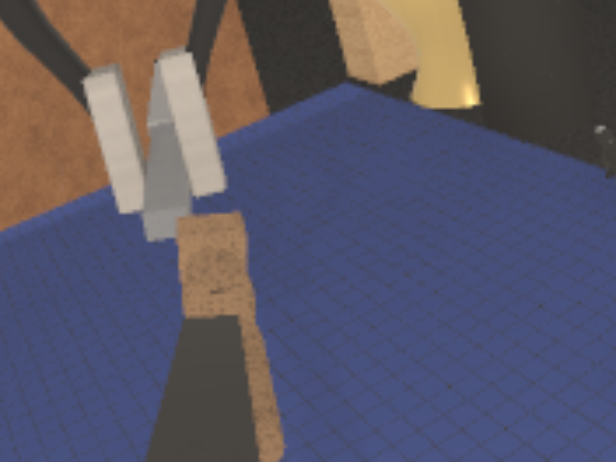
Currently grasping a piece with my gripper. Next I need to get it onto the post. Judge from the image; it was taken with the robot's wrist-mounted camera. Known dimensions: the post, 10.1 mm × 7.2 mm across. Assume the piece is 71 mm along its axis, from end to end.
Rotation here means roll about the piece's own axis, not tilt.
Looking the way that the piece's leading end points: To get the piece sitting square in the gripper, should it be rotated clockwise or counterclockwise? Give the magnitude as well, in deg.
counterclockwise, 1°
